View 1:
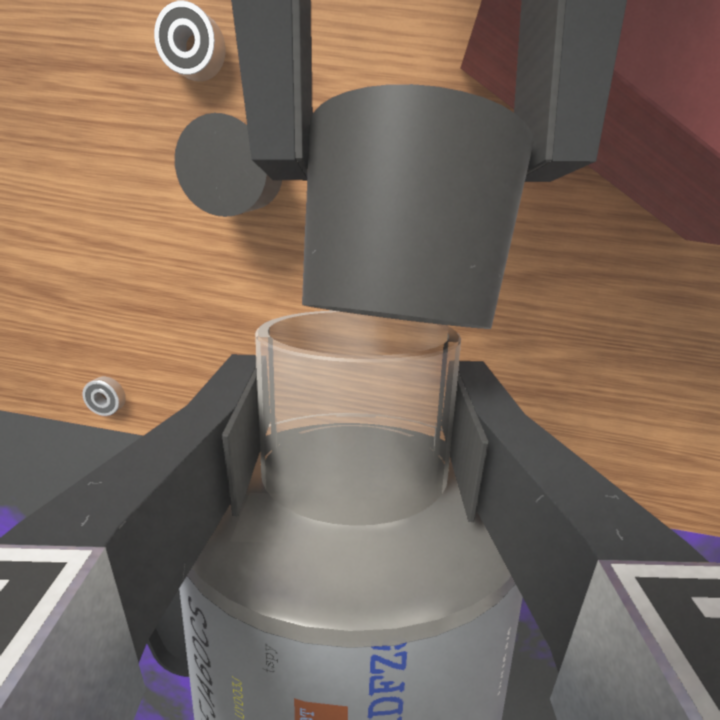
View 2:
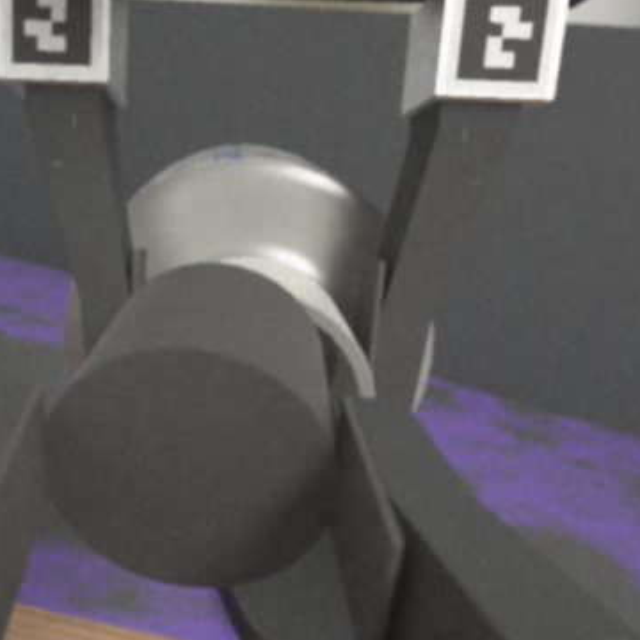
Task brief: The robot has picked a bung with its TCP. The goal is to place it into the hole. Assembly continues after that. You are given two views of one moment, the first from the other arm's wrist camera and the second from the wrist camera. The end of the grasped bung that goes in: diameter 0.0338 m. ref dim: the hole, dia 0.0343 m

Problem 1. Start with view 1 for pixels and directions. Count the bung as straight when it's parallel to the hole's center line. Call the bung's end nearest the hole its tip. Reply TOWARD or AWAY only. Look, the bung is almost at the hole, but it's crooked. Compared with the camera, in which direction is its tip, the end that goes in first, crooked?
TOWARD
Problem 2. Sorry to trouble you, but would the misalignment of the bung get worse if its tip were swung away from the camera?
No
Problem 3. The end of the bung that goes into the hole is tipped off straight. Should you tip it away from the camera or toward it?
away
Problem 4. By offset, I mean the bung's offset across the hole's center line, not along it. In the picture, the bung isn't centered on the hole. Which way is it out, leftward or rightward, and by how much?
Rightward, 6.5 mm
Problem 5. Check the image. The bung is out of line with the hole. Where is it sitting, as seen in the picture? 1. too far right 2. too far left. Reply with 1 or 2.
1
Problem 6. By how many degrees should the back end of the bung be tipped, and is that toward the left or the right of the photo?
5.1°, toward the left.
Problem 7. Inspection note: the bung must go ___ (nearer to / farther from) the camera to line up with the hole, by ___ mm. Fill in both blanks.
Farther from, 9.0 mm
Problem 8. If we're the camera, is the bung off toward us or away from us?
toward us
